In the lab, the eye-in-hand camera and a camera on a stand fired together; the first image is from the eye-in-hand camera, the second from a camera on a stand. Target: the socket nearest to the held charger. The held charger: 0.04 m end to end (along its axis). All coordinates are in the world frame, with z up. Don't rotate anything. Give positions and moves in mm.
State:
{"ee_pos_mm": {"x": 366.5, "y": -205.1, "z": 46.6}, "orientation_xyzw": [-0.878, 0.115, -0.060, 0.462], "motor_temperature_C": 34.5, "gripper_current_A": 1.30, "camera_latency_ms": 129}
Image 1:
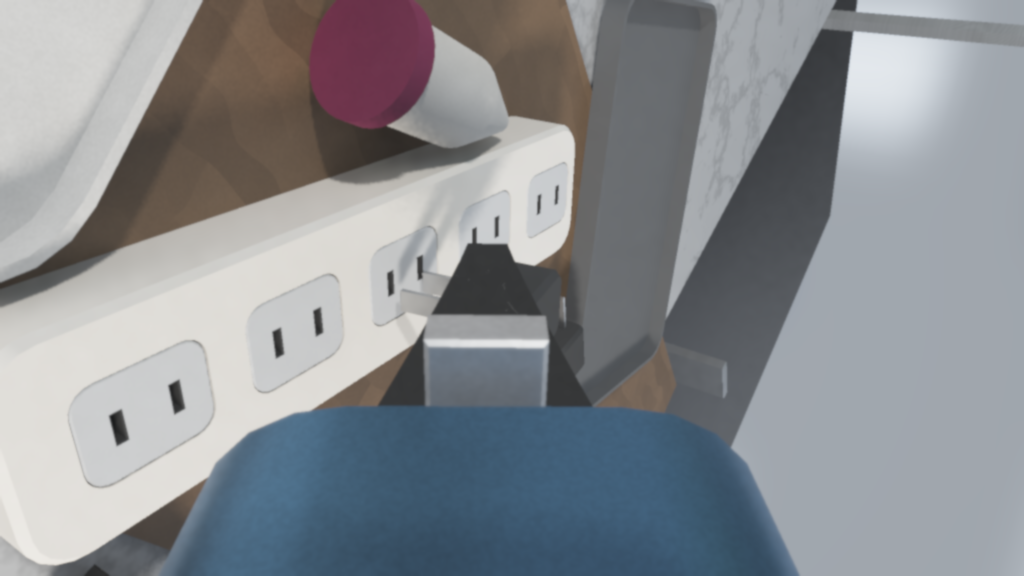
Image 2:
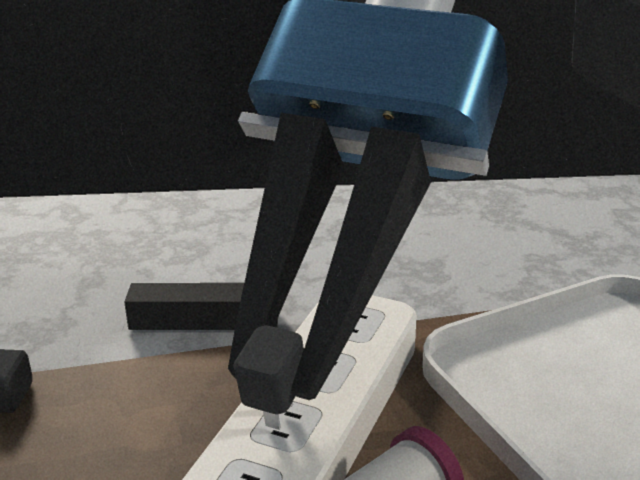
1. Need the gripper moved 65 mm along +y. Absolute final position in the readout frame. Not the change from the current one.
{"x": 366.5, "y": -140.1, "z": 46.6}
